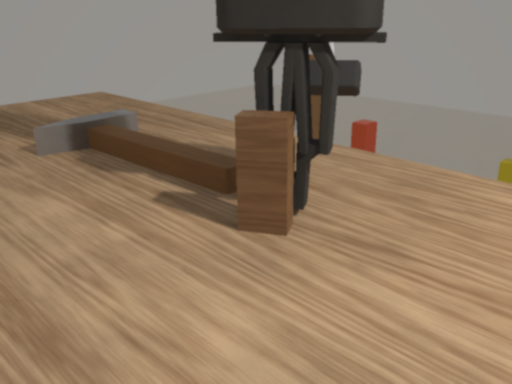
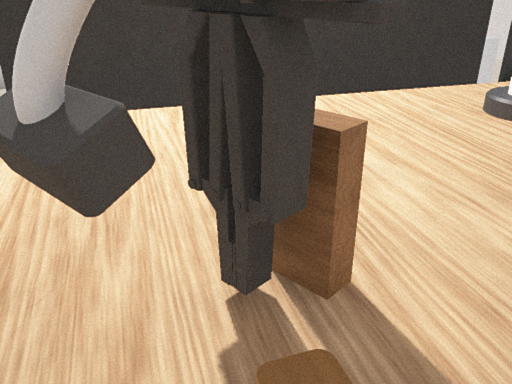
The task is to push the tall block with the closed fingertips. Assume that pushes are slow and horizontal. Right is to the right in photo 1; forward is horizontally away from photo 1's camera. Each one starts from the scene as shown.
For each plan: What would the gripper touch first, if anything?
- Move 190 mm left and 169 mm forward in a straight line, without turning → The hammer
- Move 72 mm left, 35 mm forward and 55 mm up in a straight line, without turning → Nothing
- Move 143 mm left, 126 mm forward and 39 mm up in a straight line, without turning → The hammer
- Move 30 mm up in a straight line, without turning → Nothing
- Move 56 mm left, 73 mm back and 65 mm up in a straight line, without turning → The tall block
